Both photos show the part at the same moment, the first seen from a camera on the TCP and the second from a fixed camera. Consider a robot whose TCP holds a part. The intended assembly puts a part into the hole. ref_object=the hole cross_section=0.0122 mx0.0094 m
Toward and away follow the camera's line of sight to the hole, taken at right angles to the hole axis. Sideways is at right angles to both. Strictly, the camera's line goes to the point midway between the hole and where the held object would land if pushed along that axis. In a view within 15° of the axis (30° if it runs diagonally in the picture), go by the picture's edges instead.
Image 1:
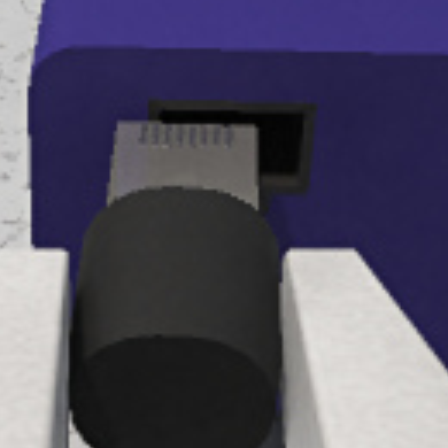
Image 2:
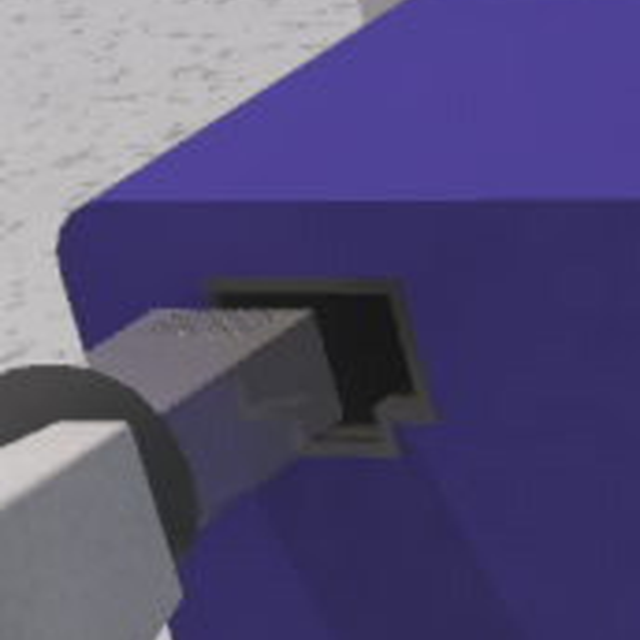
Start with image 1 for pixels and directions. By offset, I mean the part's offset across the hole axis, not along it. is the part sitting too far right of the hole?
no

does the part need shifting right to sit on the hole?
yes

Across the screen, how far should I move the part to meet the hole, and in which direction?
4 mm to the right

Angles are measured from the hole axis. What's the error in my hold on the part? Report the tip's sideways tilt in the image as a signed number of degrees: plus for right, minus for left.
2°

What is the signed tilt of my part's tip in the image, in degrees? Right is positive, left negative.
2°
